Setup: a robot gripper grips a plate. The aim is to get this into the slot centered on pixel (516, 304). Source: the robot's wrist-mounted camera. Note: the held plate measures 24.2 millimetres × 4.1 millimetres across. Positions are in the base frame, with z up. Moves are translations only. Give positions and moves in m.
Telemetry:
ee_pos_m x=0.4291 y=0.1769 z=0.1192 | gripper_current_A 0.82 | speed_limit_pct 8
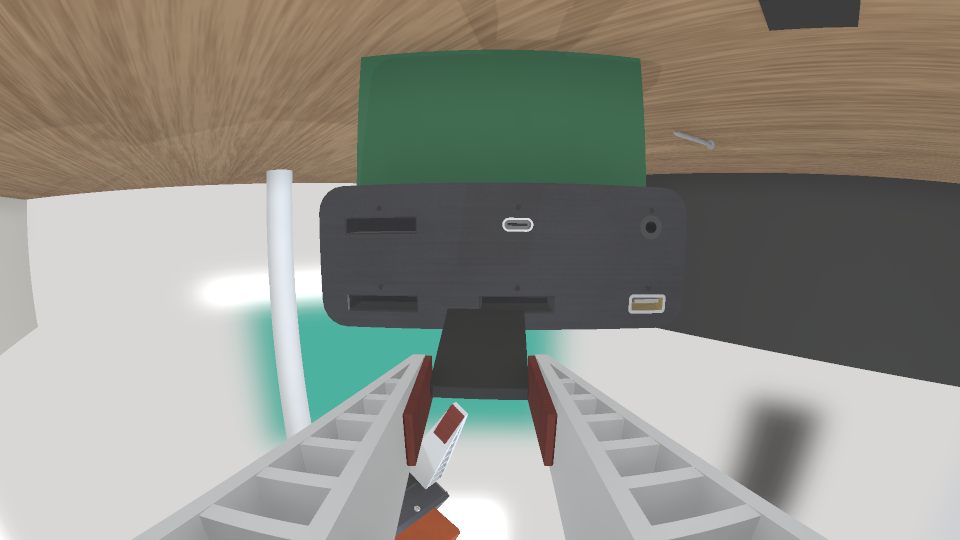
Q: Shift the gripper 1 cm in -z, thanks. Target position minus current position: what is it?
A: x=0.0000 y=0.0000 z=-0.0100
